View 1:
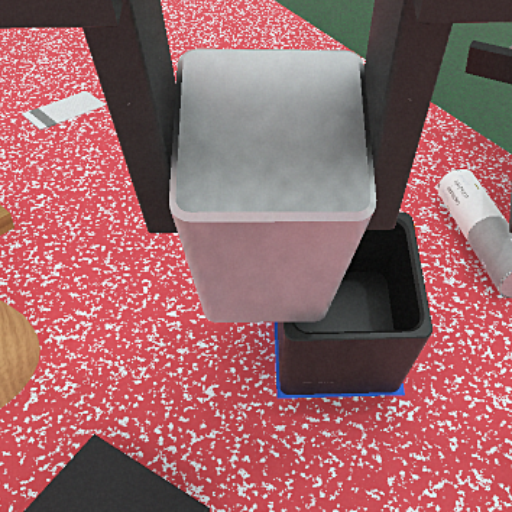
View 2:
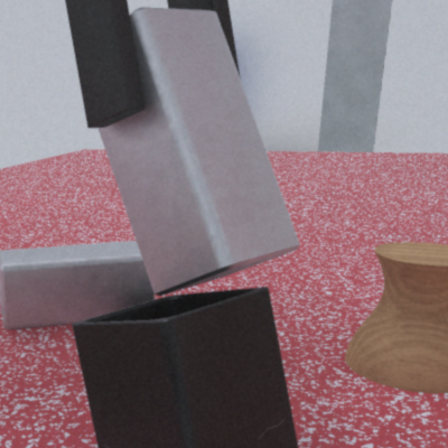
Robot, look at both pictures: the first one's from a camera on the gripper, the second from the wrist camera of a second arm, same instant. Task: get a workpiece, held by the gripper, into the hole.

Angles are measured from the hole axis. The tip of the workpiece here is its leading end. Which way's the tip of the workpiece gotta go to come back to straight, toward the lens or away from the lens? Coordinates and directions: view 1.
Toward

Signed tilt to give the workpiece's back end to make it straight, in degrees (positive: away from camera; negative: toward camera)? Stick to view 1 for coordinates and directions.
+10°

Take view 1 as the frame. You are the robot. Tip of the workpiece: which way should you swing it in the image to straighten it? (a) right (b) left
a

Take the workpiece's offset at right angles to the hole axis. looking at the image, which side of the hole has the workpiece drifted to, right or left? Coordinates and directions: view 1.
left

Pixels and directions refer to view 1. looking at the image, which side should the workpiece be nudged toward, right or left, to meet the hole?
right

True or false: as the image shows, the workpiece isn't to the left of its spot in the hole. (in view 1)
False
